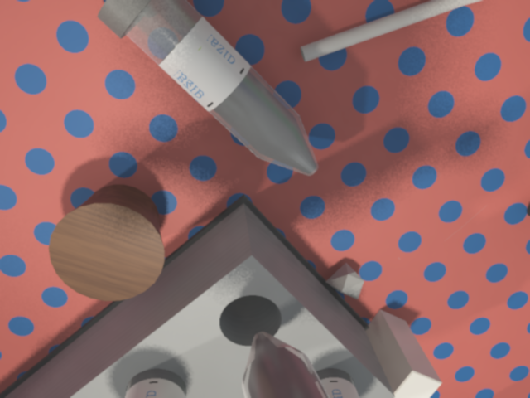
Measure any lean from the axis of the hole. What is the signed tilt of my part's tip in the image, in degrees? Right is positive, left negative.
-9°
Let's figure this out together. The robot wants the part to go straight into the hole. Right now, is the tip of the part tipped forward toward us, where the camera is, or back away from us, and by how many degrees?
Back away from us, 3 degrees.
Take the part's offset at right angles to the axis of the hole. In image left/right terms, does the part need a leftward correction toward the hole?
Yes
